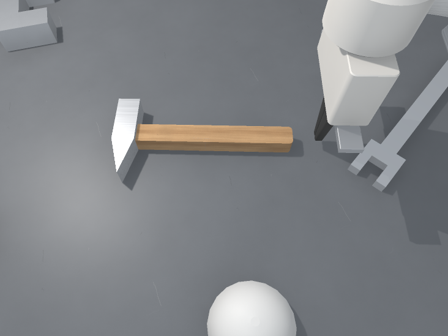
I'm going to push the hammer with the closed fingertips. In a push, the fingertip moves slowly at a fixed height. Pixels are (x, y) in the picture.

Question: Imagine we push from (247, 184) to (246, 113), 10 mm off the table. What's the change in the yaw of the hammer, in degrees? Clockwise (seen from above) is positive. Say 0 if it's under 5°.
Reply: -22

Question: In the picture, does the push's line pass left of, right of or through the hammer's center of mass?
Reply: Right of it

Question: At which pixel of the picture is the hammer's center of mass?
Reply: (136, 133)

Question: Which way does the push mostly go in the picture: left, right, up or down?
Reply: up
